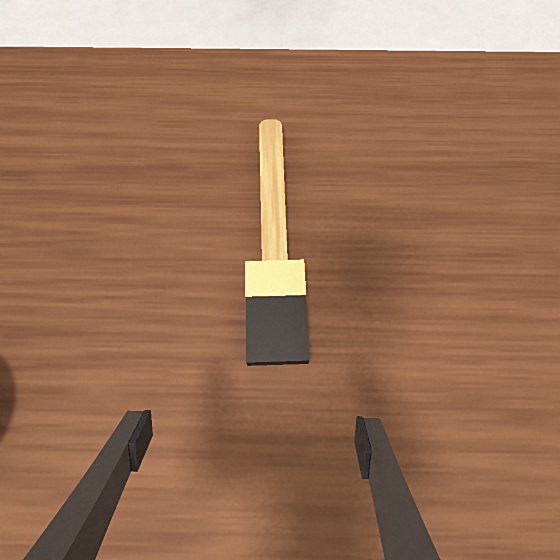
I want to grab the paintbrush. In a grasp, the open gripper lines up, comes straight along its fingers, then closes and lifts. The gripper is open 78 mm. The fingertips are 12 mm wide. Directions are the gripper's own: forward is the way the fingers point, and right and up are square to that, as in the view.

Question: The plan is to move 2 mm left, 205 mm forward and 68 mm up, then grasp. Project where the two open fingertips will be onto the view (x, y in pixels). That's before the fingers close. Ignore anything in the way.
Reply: (218, 178) and (322, 180)

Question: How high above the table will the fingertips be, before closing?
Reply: 13 mm

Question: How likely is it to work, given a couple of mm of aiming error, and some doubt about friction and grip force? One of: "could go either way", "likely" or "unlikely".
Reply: likely

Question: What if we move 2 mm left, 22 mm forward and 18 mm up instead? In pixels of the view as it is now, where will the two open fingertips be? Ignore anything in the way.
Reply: (158, 352) and (345, 357)

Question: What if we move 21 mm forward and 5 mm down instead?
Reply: (166, 401) and (347, 406)

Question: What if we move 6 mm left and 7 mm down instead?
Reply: (138, 436) and (338, 442)

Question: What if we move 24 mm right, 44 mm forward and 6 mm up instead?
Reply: (228, 355) and (394, 360)
